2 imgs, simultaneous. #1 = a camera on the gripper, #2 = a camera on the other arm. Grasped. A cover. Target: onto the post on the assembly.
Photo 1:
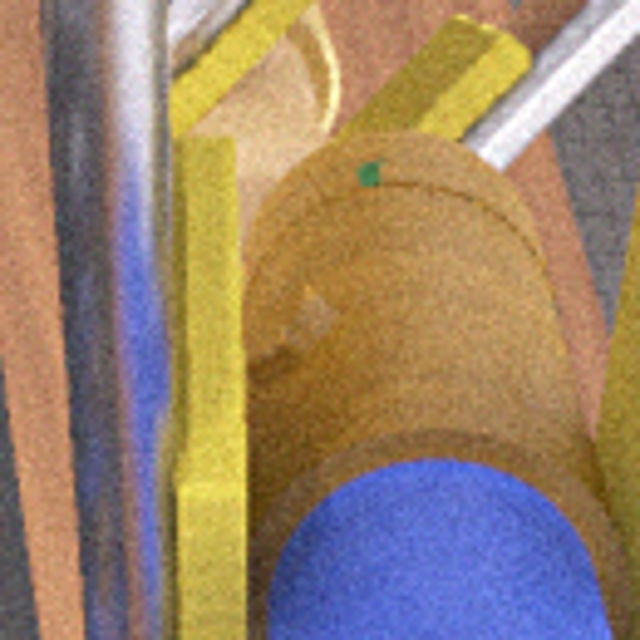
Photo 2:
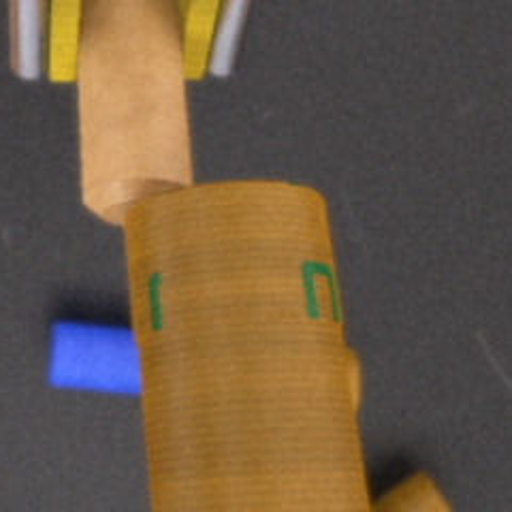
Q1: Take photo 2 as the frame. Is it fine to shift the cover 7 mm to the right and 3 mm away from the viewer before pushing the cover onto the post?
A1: No. That move goes the wrong way. Swing the cover's tail end 5° toward the viewer, pivoting on its leading end. Move the cover 7 mm to the left and 3 mm away from the viewer. Then slide it straight on.
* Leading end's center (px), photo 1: (390,274)
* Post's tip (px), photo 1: (261,233)
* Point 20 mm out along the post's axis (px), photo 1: (274,328)
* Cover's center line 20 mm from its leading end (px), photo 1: (407,407)
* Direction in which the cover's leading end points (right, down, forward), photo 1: [0.05, -0.43, 0.90]
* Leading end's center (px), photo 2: (221,207)
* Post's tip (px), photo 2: (139,213)
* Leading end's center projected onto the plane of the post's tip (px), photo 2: (220,198)
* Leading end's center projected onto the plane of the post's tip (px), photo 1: (389,270)
